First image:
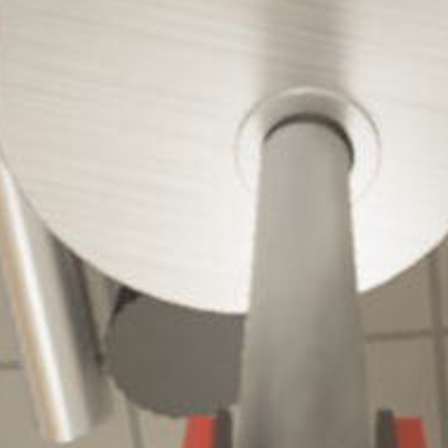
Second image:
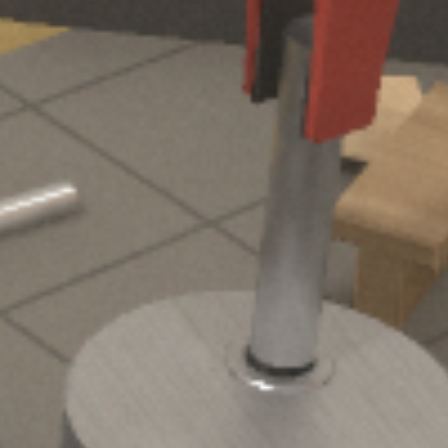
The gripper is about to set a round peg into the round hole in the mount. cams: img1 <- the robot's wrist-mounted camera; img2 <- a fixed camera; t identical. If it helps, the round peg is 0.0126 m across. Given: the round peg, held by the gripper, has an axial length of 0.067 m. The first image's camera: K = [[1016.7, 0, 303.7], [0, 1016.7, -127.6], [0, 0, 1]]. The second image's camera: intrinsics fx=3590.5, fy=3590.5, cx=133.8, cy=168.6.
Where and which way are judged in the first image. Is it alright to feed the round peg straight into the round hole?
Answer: Yes. It's lined up and straight, so push it straight in.
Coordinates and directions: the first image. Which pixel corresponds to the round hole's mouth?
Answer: (307,156)
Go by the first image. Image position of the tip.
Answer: (304,164)
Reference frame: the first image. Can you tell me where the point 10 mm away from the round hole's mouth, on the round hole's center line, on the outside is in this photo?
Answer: (307,197)
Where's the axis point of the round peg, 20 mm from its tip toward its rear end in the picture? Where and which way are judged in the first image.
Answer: (304,257)
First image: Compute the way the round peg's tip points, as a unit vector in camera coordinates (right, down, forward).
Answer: [0.00, -0.28, 0.96]
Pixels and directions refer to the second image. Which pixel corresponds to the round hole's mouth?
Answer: (279,357)
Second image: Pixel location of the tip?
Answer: (282,348)
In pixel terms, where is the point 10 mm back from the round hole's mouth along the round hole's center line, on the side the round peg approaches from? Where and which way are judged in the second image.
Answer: (285,312)
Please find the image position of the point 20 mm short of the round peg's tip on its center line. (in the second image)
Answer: (293,257)
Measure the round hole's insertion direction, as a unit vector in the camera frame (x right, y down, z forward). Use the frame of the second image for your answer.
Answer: [-0.08, 0.85, 0.52]
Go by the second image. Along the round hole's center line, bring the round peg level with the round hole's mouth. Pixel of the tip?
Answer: (281,358)
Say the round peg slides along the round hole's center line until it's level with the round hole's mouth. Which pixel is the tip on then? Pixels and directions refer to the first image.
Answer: (304,155)
